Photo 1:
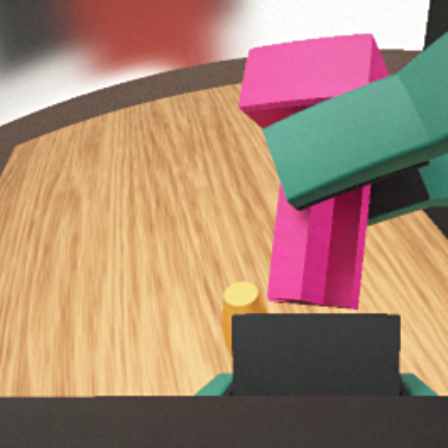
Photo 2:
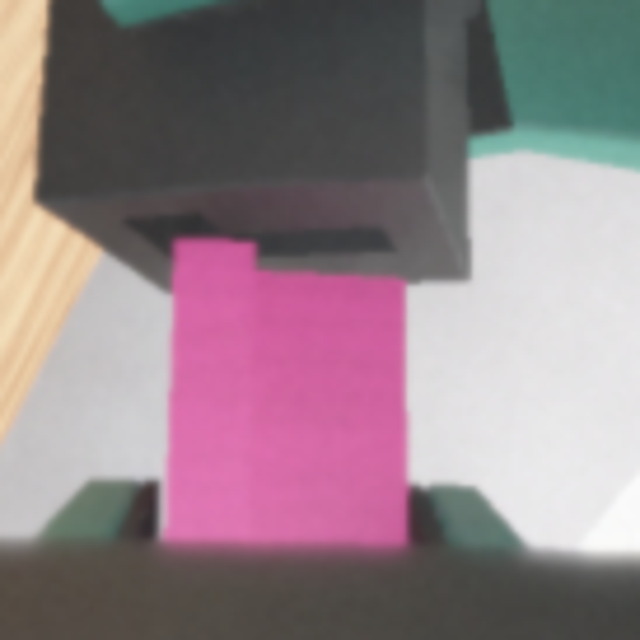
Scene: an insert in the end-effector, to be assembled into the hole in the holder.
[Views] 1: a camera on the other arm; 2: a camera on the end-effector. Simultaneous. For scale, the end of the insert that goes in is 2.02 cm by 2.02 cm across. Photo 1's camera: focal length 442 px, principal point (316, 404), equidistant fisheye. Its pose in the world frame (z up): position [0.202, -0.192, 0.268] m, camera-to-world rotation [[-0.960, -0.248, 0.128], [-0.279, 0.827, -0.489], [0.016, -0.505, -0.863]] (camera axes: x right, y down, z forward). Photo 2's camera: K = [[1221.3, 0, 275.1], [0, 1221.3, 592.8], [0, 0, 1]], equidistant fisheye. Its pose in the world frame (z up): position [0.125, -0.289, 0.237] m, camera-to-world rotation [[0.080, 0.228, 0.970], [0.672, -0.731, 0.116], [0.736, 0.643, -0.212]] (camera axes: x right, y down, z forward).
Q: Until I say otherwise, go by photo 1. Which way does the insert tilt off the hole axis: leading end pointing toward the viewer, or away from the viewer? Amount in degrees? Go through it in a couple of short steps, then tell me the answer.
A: Leading end at (302, 302)
50 mm back along its center line: (325, 99)
If it were straight, that would be at (303, 101)
The difference has a component of 3.1 px toward the viewer
At about 2.02 px/mm, that's 3.1 / 2.02 = 1.5 mm
Its back end leans asin(1.5 / 50) = 2° that way, so its leading end points away from the viewer
Final answer: Away, 2 deg
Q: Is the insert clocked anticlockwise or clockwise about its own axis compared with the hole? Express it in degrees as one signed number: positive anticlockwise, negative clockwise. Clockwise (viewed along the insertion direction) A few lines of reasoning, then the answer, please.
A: Across its leading end, its midline runs from (261, 299) to (346, 306)
Matched to the hole, that would run from (256, 298) to (348, 307)
So it's rolled about 20° clockwise
Final answer: -20
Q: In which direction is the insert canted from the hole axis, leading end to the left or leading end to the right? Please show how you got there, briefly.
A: Leading end at (302, 302)
50 mm back along its center line: (325, 99)
If it were straight, that would be at (303, 101)
The difference has a component of 22.0 px to the right
At about 4.27 px/mm, that's 22.0 / 4.27 = 5.2 mm
Its back end leans asin(5.2 / 50) = 6° that way, so its leading end points to the left
Final answer: Left
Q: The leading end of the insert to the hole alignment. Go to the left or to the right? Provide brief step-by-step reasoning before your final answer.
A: Leading end at (302, 302), hole at (316, 316)
Gap along the axis ≈ 3.1 mm
Pushed straight in, it lands at (302, 316)
Its miss has a component of 14.0 px to the left
Scale that way ≈ 4.57 px/mm
Offset = 14.0 / 4.57 = 3.1 mm
Final answer: Right
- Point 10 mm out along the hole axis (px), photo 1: (316, 272)
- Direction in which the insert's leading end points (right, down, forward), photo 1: [-0.10, 0.98, 0.18]
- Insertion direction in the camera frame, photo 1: [0.00, 0.99, 0.15]
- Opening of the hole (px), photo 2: (273, 245)
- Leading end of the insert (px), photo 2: (287, 287)
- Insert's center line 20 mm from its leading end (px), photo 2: (283, 507)
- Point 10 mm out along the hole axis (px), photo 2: (271, 356)
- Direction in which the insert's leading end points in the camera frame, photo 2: [0.02, -0.99, 0.11]
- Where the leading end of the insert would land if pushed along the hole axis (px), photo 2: (288, 254)
